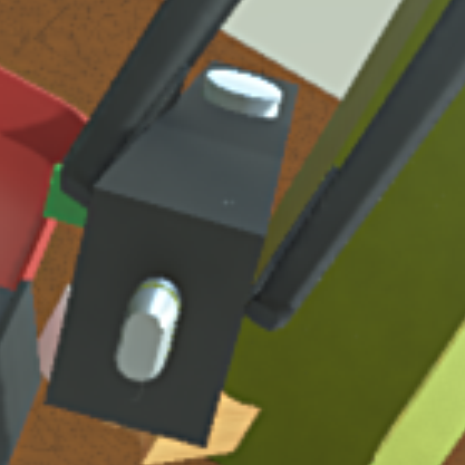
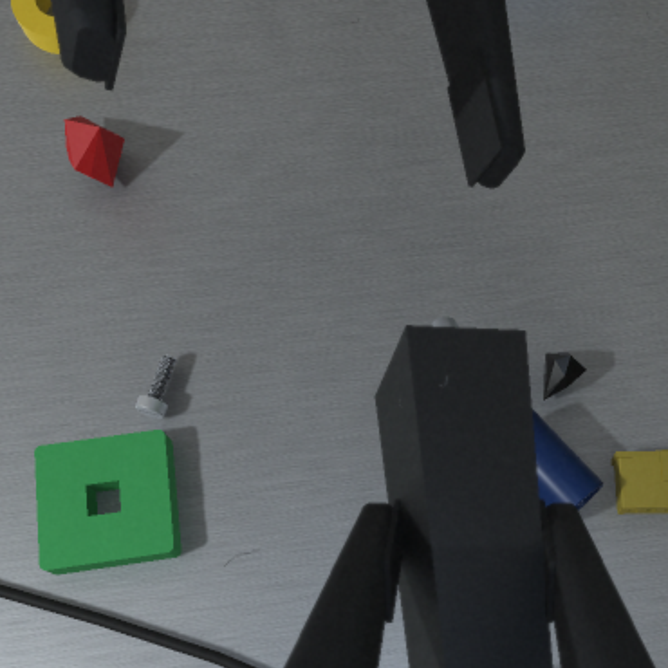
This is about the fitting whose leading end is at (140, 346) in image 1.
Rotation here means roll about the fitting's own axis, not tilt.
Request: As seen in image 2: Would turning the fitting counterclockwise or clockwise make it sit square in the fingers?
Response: counterclockwise
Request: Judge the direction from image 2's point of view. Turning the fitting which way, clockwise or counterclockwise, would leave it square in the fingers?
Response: counterclockwise
